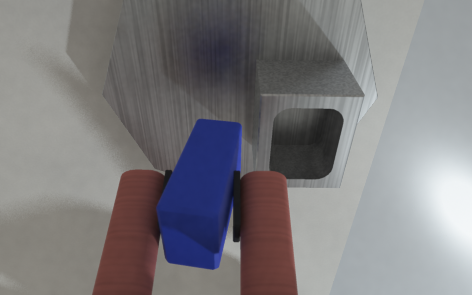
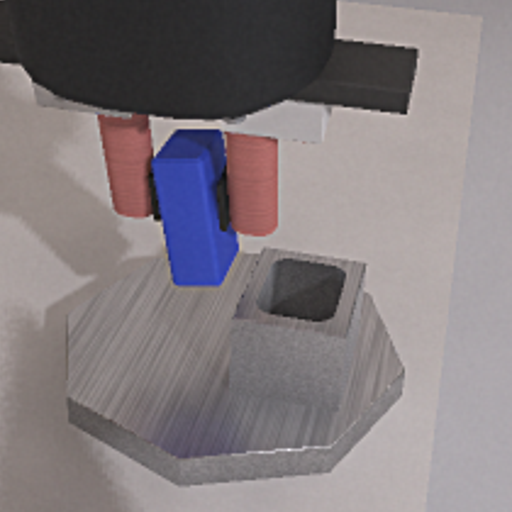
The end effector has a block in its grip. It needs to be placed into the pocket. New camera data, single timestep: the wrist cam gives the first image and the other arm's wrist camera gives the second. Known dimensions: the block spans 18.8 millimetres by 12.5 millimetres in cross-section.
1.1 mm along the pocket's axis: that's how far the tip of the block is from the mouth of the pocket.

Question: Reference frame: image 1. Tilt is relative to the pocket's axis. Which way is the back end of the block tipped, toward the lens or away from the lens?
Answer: Toward the lens
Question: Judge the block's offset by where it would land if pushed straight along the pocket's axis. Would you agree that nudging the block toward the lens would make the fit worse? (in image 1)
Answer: Yes
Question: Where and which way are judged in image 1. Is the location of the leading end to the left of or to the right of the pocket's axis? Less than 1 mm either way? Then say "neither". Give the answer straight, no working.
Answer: Left
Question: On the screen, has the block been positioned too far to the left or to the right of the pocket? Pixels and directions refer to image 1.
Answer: It has been positioned too far to the left.
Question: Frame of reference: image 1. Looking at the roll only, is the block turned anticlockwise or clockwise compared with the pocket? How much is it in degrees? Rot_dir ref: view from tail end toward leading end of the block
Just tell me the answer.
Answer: 0 degrees
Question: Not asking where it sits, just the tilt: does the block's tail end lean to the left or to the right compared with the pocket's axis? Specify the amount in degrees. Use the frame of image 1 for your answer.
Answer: 9 degrees left
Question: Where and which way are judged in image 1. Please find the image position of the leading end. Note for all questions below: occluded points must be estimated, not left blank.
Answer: (219, 146)
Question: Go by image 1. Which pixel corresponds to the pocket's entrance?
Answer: (304, 146)
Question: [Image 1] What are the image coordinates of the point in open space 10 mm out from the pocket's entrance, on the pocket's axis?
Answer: (310, 169)
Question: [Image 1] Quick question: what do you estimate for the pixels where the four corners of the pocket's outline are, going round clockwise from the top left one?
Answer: (274, 107), (346, 108), (329, 179), (267, 178)
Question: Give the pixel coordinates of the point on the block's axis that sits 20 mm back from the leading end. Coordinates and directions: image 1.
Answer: (203, 196)
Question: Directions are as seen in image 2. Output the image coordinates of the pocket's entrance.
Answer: (302, 288)
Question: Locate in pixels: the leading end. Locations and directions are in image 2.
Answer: (207, 268)
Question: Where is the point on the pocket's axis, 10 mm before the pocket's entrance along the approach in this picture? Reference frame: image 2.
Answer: (304, 253)
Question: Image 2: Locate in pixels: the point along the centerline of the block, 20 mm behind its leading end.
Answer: (195, 196)
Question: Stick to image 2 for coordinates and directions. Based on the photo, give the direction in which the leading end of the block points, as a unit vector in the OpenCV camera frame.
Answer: [0.11, 0.87, 0.47]
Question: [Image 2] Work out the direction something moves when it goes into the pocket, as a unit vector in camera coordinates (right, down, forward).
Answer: [-0.04, 0.86, 0.52]
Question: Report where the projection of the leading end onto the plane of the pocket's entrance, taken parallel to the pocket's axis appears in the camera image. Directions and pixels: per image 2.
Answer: (207, 272)
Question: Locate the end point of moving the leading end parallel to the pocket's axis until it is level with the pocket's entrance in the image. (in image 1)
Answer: (220, 144)
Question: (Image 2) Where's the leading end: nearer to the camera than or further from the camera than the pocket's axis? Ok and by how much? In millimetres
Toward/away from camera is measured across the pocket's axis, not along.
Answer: 5.6 mm further
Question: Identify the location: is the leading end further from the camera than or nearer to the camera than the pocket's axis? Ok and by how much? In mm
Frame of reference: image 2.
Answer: 5.6 mm further
